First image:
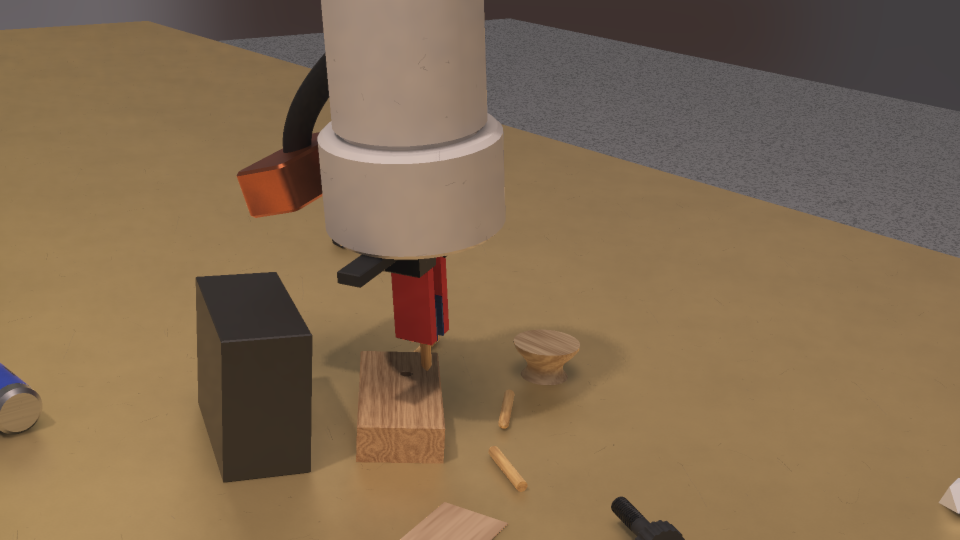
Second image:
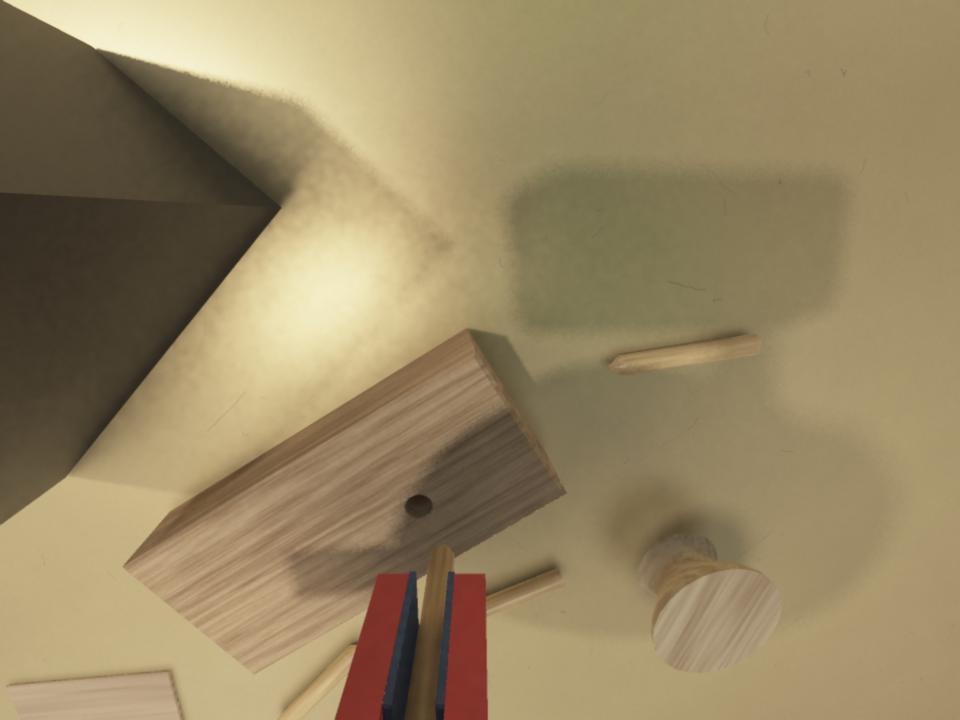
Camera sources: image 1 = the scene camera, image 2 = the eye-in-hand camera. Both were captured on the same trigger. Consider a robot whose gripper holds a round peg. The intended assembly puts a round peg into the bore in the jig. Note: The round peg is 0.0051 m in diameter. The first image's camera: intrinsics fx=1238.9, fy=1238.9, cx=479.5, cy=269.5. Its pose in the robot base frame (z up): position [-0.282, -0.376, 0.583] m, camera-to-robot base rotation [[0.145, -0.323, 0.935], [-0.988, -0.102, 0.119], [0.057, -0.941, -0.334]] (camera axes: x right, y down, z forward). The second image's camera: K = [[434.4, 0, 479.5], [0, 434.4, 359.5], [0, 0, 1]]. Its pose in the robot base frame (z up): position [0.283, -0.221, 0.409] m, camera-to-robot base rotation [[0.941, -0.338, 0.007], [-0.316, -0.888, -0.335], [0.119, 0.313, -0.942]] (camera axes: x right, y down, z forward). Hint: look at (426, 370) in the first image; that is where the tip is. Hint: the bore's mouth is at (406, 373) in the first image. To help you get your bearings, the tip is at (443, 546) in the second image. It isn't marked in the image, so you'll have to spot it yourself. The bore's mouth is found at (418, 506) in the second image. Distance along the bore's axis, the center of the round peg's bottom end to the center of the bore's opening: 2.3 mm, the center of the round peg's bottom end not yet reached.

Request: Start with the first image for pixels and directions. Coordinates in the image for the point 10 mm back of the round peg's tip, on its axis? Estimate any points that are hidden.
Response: (425, 352)

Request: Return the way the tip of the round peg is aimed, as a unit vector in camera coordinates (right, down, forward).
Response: [0.03, 0.91, 0.42]

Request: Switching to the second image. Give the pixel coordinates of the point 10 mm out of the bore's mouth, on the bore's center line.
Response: (418, 540)

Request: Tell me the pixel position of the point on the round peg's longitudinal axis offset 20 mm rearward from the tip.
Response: (433, 629)

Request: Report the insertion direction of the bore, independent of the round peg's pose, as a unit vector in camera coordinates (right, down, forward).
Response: [-0.12, -0.31, 0.94]

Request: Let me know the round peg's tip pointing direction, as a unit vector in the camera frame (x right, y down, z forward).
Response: [0.00, -0.28, 0.96]

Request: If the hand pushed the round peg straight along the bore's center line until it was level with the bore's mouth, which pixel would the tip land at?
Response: (443, 539)

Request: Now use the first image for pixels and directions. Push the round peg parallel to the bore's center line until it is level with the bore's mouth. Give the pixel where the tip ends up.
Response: (426, 374)

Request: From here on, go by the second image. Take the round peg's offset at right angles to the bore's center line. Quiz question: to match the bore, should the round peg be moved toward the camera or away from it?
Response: Toward it

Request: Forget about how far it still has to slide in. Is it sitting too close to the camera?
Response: No

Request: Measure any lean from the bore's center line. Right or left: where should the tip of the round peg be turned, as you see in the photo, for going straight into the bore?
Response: left

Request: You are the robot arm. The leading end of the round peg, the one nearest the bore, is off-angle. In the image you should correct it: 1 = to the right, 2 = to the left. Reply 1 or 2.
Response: 2

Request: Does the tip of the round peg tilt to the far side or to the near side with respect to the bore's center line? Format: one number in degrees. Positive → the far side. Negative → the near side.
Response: 2

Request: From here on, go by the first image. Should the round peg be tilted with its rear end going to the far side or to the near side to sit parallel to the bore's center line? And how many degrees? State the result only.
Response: 5 degrees to the far side

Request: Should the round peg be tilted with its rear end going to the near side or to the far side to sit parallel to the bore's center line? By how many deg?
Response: 5 degrees to the far side

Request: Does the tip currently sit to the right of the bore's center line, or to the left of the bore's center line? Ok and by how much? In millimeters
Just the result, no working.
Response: 10.0 mm right

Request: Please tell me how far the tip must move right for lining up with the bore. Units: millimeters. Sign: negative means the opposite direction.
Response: -10.0
